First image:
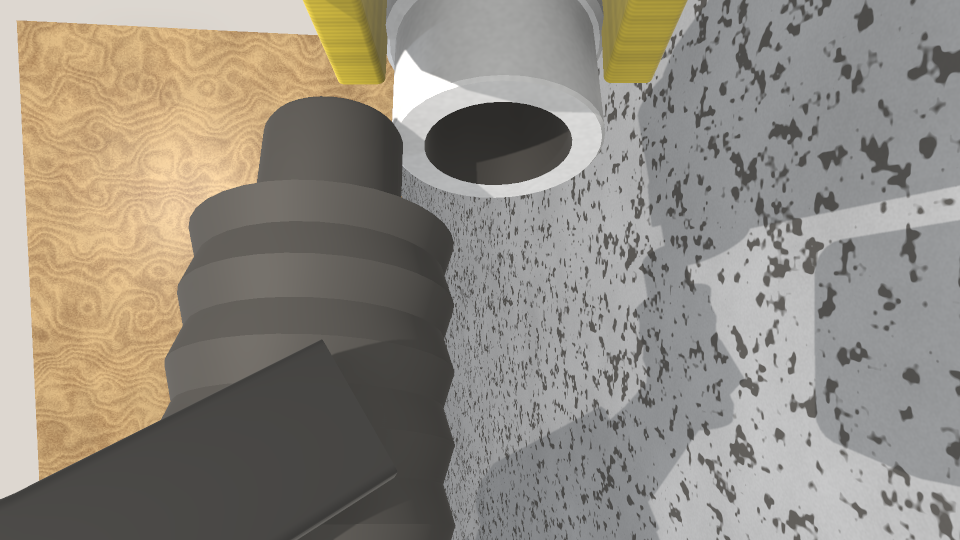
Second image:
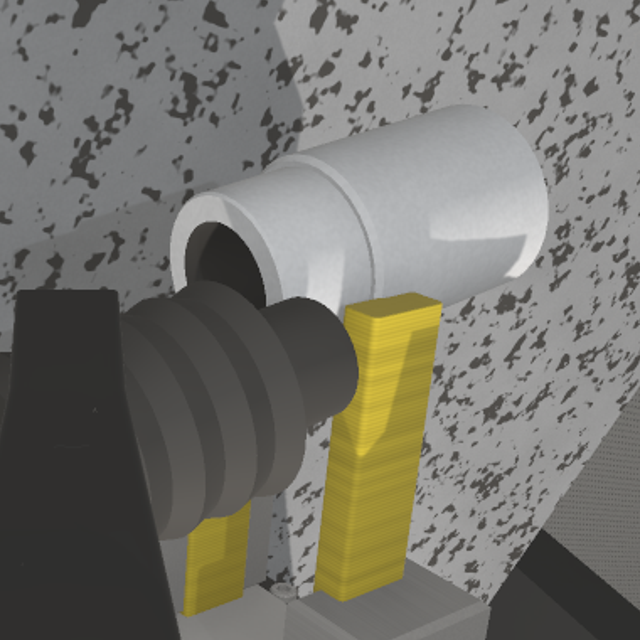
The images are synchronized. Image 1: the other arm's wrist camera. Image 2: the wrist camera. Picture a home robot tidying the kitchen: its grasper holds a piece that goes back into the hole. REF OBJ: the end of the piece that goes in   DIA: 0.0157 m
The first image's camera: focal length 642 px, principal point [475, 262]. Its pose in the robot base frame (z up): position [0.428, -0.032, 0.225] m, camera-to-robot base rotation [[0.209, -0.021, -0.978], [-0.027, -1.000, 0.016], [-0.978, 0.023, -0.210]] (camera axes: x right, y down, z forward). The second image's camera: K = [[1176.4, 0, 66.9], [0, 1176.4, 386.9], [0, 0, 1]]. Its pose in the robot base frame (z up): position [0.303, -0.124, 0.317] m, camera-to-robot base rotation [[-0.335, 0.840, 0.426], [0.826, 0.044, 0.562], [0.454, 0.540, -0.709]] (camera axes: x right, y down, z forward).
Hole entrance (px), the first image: [498, 147]
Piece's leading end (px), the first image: [335, 136]
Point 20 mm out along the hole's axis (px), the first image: [503, 303]
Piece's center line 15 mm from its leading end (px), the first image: [325, 255]
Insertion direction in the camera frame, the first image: [-0.02, -0.92, 0.39]
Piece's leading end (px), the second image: [316, 354]
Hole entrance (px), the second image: [223, 284]
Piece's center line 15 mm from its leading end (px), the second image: [221, 392]
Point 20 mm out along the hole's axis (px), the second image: [101, 328]
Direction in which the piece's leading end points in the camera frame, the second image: [0.85, -0.32, 0.42]
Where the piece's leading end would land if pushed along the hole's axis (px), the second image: [319, 353]
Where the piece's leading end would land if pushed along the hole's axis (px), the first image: [335, 133]
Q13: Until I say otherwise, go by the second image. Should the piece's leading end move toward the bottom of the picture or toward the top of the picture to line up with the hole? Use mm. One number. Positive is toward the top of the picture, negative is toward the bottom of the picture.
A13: 13
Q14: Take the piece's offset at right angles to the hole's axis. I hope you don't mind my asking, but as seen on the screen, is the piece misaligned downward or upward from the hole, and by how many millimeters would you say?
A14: Downward, 13 mm
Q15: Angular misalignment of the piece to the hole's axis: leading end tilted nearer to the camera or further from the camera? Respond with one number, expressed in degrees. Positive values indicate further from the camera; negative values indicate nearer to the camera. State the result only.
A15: 0
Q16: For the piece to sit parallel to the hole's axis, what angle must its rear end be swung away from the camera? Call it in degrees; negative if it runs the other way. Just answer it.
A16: 0
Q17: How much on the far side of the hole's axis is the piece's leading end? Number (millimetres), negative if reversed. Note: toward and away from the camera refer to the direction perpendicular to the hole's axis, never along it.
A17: -14
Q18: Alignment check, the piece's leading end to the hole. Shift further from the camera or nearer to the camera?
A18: Further
